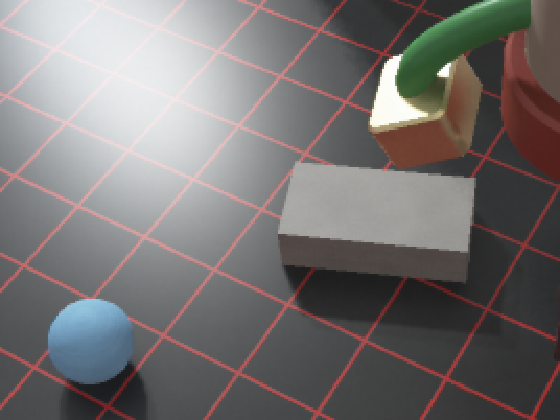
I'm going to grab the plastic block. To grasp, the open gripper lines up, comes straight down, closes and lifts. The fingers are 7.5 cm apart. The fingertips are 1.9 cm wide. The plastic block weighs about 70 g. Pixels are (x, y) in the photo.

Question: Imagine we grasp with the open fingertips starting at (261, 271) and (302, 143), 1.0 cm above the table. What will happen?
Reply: It's held firmly, and lifts cleanly.
